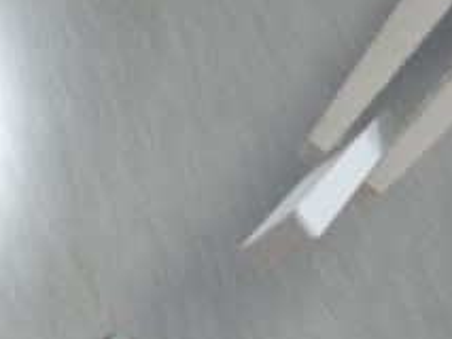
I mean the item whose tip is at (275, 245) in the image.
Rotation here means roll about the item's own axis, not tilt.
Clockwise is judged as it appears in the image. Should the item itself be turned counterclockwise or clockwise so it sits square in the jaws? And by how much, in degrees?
15 deg counterclockwise
